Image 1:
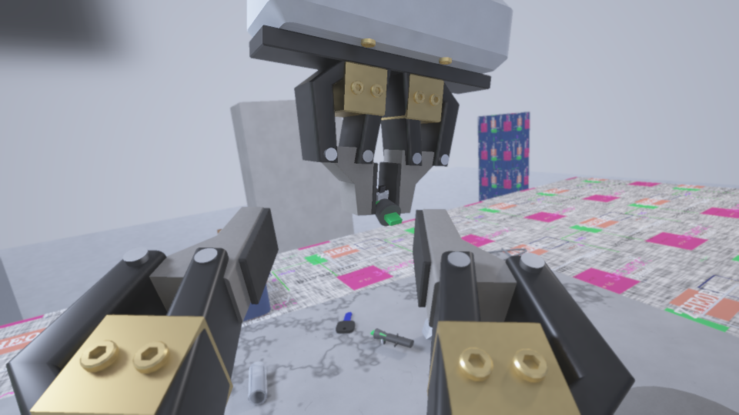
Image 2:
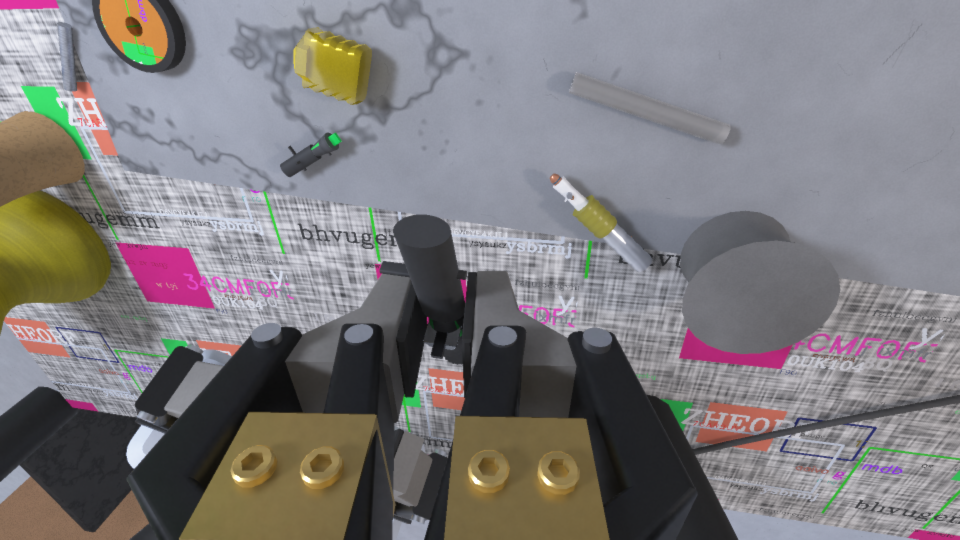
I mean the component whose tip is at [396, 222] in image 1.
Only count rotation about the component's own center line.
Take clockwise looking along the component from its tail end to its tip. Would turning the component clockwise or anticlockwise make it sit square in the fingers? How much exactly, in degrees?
10° anticlockwise

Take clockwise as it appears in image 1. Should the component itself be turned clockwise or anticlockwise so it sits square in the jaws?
Clockwise

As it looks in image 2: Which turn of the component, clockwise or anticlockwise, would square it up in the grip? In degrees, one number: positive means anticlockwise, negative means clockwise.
10

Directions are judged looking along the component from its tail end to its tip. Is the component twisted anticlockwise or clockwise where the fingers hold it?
Clockwise
